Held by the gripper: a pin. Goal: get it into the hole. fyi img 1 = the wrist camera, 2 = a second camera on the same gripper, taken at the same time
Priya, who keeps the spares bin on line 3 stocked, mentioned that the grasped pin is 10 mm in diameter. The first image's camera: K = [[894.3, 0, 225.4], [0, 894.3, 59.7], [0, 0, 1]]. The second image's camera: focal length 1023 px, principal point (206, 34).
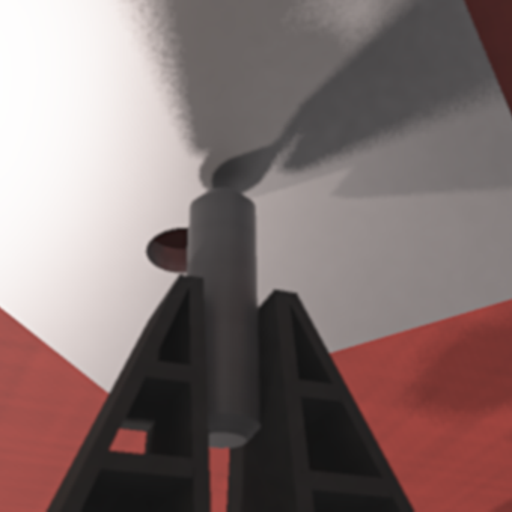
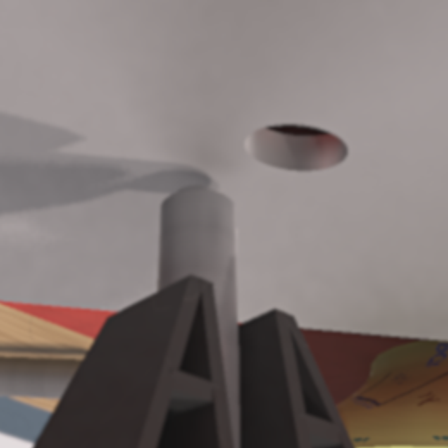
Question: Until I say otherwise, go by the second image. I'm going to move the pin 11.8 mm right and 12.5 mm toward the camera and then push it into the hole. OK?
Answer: Not yet. Swing the pin's tail end 6 degrees left and 7 degrees away from the camera, pivoting on its tip. Then make that move, and slide it straight in.
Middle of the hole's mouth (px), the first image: (184, 251)
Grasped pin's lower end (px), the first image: (222, 198)
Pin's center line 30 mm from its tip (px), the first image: (221, 401)
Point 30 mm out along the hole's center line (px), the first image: (186, 429)
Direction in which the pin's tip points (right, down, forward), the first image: [0.01, -0.77, 0.63]
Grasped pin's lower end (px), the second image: (198, 197)
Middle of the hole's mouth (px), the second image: (296, 148)
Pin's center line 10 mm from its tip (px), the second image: (197, 266)
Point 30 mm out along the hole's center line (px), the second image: (277, 400)
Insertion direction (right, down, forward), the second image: [0.11, -0.84, 0.53]
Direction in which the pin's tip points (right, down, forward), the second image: [0.01, -0.77, 0.63]
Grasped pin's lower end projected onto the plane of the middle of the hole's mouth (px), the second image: (200, 180)
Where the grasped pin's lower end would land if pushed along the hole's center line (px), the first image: (222, 186)
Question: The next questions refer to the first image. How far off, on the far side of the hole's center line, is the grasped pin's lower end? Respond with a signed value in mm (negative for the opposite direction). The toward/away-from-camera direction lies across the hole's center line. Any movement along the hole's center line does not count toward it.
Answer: -16.0
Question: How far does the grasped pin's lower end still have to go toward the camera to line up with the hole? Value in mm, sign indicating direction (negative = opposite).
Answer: -16.0
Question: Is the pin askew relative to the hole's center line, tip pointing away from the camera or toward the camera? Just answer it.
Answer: Toward
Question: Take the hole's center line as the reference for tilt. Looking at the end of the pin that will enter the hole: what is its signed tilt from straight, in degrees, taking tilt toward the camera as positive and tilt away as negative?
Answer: 9°
